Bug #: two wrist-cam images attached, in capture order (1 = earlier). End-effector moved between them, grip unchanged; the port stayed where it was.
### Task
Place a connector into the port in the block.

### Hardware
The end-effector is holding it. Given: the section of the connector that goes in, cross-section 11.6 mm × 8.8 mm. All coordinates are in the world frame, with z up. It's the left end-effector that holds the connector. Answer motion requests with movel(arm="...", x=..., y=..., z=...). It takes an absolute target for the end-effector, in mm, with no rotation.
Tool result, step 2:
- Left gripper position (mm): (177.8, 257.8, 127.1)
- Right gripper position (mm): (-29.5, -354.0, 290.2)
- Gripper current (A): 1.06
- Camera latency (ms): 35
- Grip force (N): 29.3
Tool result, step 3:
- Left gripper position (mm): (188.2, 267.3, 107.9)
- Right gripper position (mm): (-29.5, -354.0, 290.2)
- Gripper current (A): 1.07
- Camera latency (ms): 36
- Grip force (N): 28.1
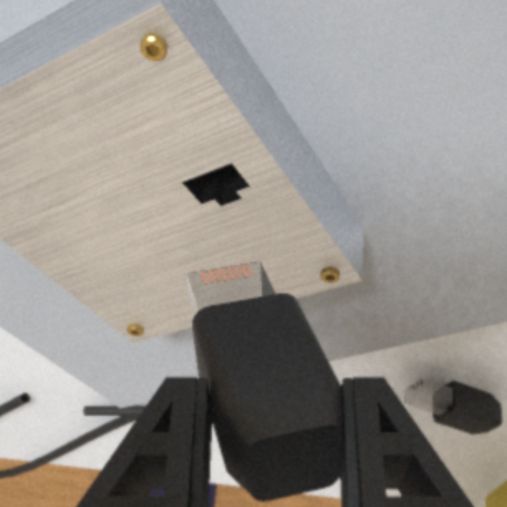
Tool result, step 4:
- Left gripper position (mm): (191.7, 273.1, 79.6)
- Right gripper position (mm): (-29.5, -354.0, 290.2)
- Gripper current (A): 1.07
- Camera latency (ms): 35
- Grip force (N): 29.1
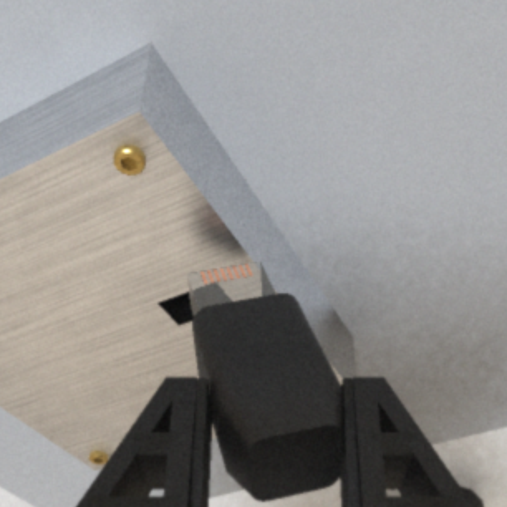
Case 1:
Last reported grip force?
29.1 N
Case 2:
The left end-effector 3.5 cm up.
movel(arm="left", x=191.7, y=273.1, z=114.6)
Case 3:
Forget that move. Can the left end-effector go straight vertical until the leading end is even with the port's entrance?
movel(arm="left", x=191.7, y=273.1, z=74.6)
